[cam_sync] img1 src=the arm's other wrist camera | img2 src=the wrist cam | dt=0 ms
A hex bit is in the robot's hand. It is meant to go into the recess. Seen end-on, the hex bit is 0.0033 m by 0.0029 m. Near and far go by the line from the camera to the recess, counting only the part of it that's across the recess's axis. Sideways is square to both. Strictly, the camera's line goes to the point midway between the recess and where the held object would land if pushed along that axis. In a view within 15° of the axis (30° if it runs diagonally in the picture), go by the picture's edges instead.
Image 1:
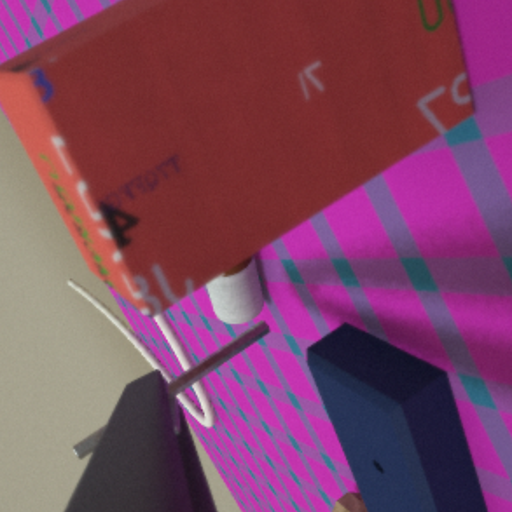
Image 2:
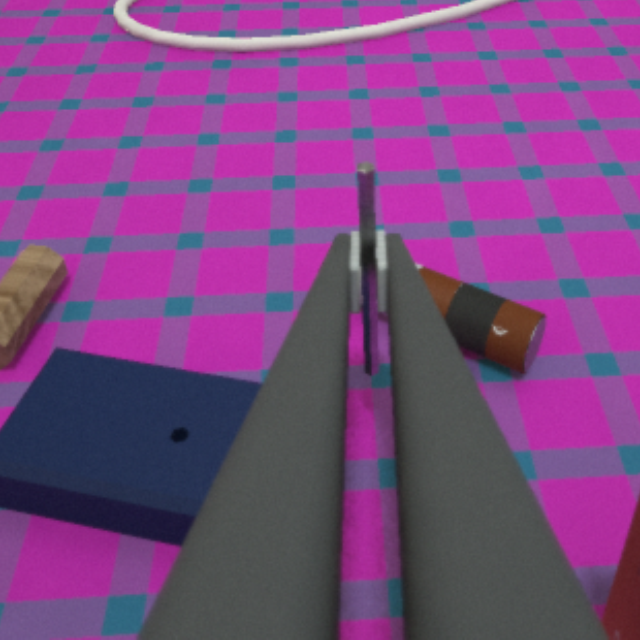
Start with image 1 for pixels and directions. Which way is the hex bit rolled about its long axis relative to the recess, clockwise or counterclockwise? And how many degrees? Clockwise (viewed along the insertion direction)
Can't tell exactly from this view: probably between 18.0 degrees clockwise and 17.0 degrees counterclockwise. I'd look again from closer, or from another side.
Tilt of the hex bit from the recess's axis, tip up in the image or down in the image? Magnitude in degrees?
0.2 degrees up
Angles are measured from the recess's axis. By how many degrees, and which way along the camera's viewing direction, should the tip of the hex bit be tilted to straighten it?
1.7° away from the camera
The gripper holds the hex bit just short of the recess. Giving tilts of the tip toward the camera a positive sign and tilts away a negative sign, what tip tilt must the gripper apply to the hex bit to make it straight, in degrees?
-1.7°
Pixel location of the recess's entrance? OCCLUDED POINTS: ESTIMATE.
(378, 466)
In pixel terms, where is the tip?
(266, 325)
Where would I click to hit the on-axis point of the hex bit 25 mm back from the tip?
(174, 387)
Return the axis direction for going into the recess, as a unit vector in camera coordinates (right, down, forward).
[0.83, -0.53, 0.19]
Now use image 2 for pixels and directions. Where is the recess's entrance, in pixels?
(179, 435)
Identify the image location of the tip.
(371, 370)
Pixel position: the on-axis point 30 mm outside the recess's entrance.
(156, 326)
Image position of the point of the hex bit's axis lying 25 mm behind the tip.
(369, 278)
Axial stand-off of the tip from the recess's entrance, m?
0.0032 m
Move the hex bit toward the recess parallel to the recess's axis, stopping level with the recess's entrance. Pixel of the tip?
(371, 380)
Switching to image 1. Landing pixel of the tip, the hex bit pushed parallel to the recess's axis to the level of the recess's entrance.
(277, 318)
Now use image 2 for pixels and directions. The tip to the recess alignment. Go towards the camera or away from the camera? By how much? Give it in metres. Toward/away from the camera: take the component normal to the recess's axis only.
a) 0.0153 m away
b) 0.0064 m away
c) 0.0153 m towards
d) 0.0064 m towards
d
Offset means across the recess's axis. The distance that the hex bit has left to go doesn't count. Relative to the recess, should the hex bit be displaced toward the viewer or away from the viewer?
Toward the viewer
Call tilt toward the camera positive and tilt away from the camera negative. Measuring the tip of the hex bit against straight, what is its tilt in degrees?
+1.5°
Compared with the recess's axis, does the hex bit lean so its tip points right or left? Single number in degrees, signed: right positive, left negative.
0.7
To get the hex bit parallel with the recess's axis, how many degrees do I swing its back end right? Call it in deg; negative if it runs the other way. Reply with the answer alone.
0.7
